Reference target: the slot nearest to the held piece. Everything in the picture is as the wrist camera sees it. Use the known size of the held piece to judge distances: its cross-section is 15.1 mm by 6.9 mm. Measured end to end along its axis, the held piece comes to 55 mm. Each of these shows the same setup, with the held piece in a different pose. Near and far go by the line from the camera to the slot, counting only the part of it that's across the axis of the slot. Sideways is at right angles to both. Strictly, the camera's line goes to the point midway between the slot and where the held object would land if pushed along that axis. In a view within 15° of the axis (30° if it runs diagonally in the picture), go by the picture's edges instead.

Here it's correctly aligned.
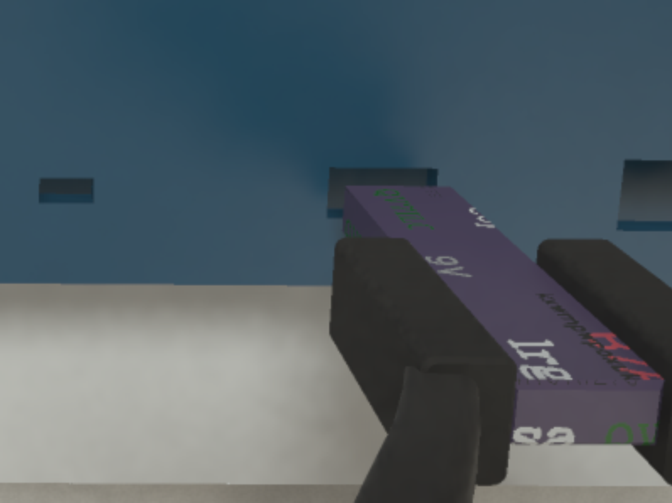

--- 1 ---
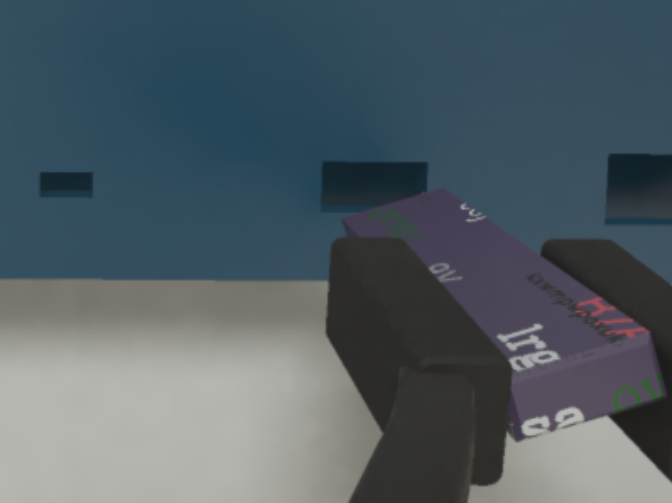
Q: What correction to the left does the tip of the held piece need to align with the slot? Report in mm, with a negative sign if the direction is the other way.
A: 0

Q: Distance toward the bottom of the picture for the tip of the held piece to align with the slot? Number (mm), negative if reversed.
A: -3

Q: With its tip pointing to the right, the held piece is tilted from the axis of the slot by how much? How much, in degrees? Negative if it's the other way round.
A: 0.7

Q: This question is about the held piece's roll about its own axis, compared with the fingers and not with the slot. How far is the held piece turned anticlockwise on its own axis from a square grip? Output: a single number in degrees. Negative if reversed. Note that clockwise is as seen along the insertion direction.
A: 18.0

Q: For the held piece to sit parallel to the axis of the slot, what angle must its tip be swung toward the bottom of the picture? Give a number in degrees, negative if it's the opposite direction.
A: 0.3

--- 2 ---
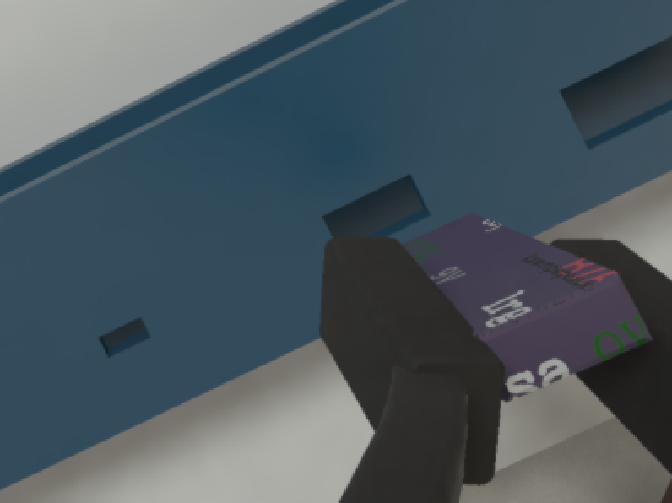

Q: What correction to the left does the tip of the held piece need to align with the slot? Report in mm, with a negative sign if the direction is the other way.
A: 1

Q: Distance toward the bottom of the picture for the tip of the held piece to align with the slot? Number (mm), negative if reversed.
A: 1

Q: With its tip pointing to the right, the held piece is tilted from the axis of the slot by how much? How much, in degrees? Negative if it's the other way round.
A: 5.3

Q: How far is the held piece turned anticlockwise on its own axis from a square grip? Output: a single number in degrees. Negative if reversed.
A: 25.5

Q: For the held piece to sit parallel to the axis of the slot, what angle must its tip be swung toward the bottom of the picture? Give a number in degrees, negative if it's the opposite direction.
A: -9.6

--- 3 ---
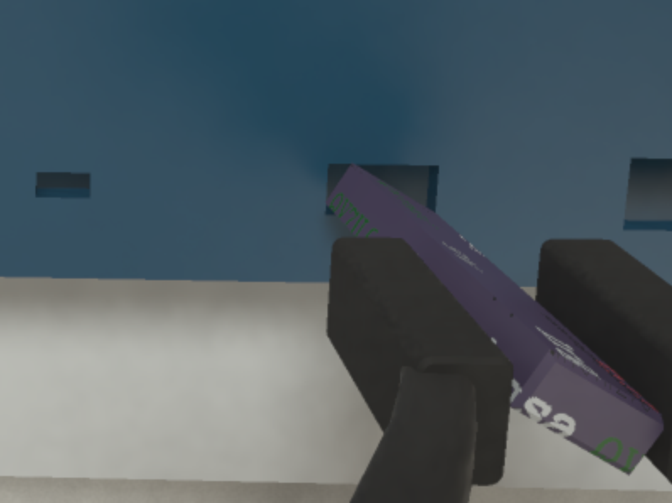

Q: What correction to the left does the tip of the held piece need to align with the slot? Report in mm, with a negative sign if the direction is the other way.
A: -2

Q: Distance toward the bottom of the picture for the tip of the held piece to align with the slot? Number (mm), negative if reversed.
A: -1

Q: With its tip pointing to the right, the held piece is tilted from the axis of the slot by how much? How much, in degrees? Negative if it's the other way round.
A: -5.2

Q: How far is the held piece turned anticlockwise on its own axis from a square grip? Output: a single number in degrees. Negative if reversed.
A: -31.0

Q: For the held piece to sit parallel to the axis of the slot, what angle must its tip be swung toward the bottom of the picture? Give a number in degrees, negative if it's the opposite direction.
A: 0.2

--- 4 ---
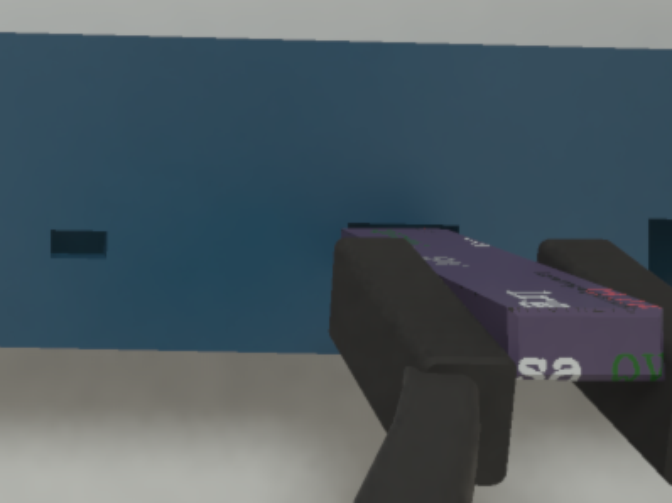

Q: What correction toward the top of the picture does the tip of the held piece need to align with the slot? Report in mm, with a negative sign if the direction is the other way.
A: 1

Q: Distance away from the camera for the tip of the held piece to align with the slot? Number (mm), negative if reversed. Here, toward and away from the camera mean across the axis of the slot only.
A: 2

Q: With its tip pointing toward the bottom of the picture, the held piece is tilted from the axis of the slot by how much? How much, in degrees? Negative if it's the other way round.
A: 0.0

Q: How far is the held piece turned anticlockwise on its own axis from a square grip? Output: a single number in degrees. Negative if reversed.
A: 0.0

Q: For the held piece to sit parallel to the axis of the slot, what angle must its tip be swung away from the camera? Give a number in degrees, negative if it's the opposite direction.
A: 0.0

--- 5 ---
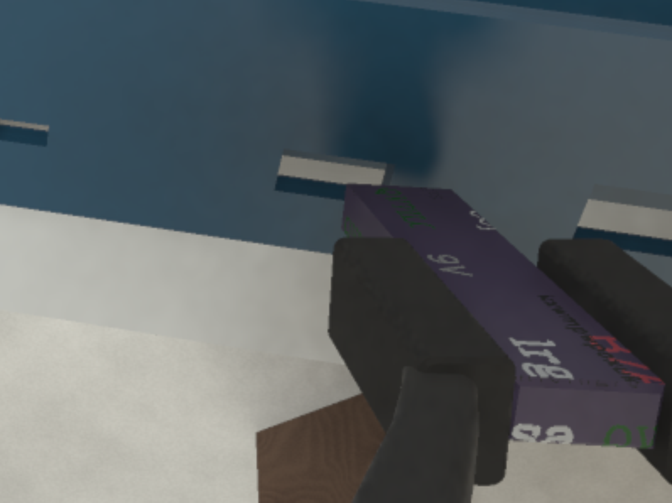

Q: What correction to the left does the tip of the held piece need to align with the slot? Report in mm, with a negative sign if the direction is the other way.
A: 8

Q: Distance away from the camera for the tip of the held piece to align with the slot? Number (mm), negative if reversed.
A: -3

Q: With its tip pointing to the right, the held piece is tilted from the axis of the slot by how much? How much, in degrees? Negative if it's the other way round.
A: -13.5

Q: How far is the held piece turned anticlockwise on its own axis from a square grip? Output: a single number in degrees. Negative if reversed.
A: -3.1

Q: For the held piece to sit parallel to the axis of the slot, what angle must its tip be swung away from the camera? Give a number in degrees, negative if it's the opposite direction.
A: -16.6

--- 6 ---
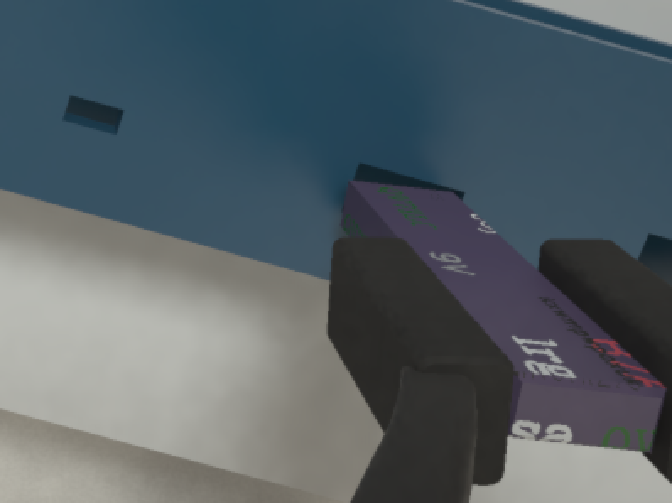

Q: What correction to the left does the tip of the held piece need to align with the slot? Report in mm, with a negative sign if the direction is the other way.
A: -2

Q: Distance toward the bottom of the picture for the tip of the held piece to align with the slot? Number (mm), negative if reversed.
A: 0

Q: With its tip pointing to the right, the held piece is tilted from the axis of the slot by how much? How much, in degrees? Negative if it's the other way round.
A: -2.0

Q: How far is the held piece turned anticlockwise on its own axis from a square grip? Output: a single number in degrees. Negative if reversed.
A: -6.4

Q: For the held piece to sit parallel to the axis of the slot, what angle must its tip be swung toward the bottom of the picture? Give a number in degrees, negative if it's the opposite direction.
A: -1.8

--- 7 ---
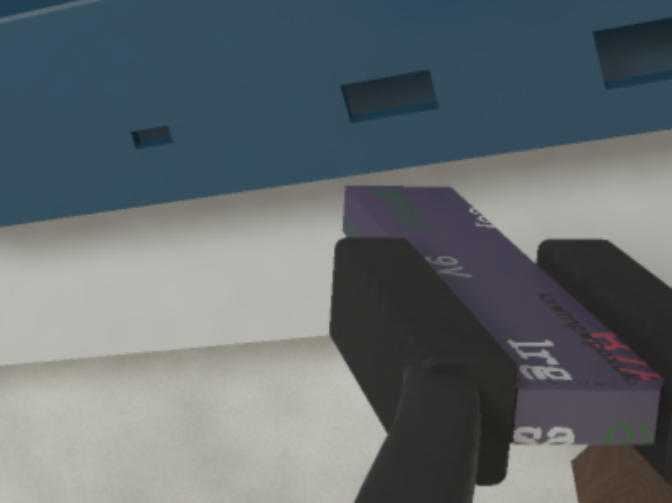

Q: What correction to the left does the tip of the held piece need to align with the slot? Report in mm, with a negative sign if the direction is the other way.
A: 2

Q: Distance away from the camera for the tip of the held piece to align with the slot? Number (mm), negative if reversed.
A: 4

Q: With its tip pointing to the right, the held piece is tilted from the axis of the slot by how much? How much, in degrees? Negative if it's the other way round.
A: -19.4

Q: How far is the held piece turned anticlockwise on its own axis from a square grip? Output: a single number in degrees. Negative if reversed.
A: 0.0

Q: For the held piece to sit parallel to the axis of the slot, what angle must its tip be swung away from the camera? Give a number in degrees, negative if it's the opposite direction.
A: -7.8
